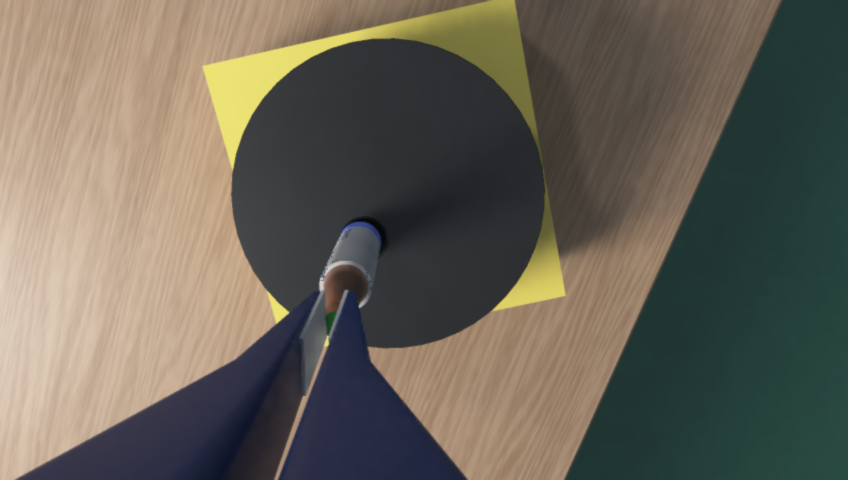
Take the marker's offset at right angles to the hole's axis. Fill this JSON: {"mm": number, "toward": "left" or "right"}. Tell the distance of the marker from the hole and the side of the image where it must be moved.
{"mm": 1.5, "toward": "right"}
